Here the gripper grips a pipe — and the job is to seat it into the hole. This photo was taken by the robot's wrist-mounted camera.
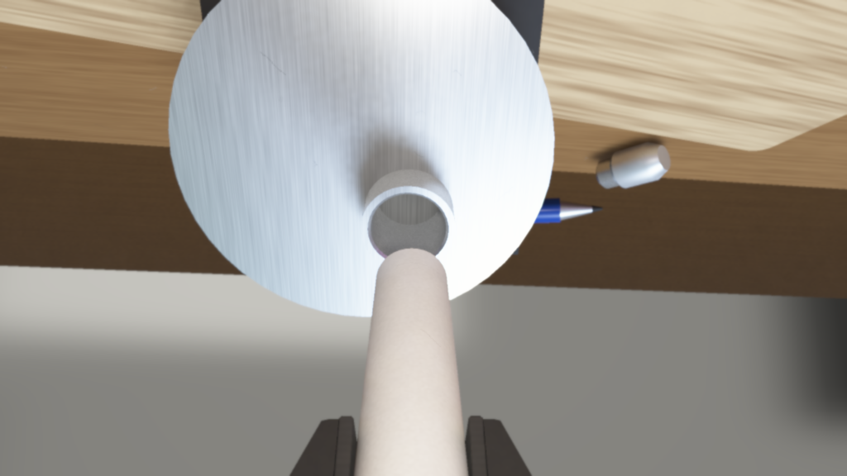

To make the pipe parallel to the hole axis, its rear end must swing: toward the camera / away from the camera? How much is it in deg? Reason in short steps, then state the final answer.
Tip at [411, 280]
50 mm back along its center line: [411, 412]
If it were straight, that would be at [408, 421]
The difference has a component of 9.3 px toward the camera
At about 4.15 px/mm, that's 9.3 / 4.15 = 2.2 mm
Its rear end leans asin(2.2 / 50) = 3° that way, so its tip points away from the camera
Final answer: Away, 3 degrees
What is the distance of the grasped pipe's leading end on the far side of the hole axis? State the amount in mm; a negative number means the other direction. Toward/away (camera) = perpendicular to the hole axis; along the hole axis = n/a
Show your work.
Tip at [411, 280], hole at [408, 230]
Gap along the axis ≈ 24.0 mm
Pushed straight in, it lands at [412, 237]
Its miss has a component of 7.6 px away from the camera
Scale that way ≈ 3.09 px/mm
Offset = 7.6 / 3.09 = 2.5 mm
Final answer: 2.5
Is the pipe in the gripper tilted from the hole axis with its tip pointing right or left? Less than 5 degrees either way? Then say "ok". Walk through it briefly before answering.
Tip at [411, 280]
50 mm back along its center line: [411, 412]
If it were straight, that would be at [408, 421]
The difference has a component of 2.5 px right
At about 5.47 px/mm, that's 2.5 / 5.47 = 0.5 mm
Its rear end leans asin(0.5 / 50) = 1° that way, so its tip points left
Final answer: ok
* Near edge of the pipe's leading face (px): [412, 248]
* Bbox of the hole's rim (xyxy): [370, 195, 446, 263]
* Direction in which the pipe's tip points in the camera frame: [-0.02, -0.42, 0.91]
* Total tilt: 3 degrees
